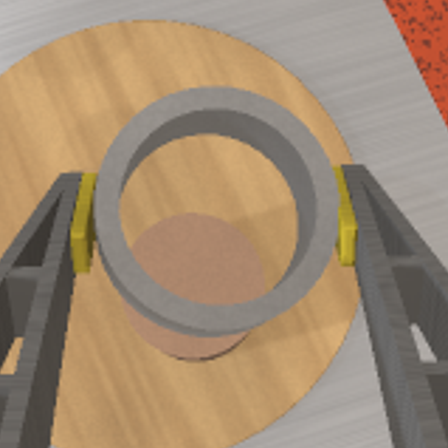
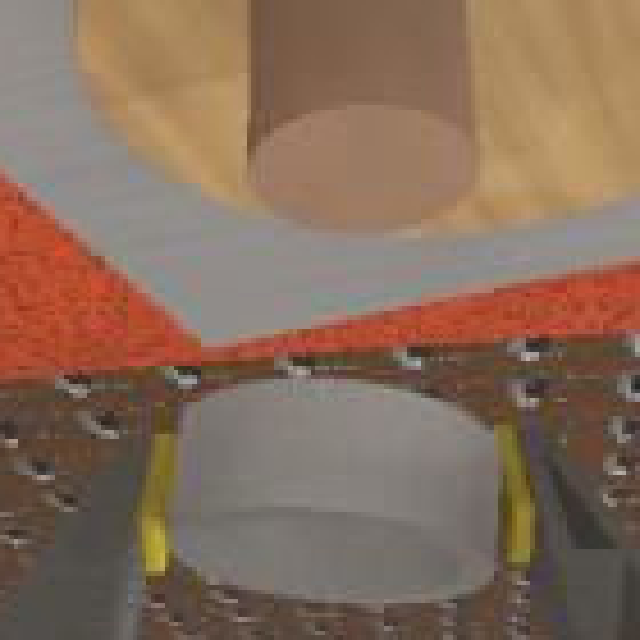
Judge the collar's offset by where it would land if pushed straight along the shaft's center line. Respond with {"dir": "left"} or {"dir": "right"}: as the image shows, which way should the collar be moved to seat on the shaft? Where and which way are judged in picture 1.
{"dir": "left"}
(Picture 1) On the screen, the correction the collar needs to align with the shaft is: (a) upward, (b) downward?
(b) downward
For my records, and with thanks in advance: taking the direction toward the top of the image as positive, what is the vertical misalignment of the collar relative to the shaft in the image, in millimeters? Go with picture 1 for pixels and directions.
+6.3 mm
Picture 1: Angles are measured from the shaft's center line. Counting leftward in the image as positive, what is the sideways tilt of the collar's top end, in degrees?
-6.8°
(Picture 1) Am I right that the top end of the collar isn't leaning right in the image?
No
